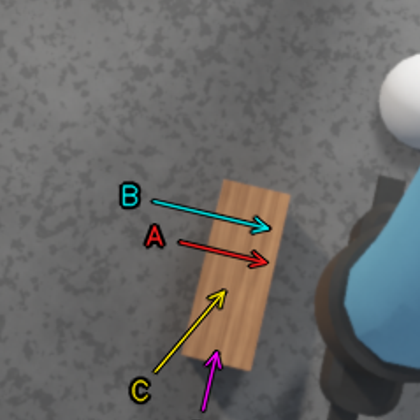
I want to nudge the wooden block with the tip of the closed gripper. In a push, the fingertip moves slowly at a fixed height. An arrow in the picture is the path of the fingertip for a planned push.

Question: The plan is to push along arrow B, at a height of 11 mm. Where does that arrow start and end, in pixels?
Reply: From [153, 201] to [267, 228]

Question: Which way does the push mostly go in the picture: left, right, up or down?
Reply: right

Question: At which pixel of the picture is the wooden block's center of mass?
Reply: [235, 276]

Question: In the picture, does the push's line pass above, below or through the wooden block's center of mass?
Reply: Above it

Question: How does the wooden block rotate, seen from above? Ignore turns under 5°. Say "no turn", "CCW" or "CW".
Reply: CW
